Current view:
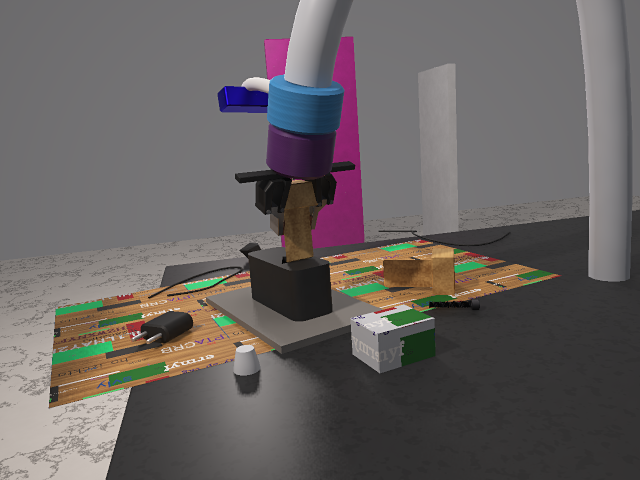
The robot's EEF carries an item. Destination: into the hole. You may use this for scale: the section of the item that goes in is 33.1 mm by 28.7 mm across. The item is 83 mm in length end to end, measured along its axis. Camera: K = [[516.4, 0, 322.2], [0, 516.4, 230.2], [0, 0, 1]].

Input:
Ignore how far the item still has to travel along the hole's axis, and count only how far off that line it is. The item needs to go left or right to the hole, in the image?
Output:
Left
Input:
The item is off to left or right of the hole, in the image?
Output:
Right
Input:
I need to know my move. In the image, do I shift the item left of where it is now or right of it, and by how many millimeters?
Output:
Left of it, 5.5 mm
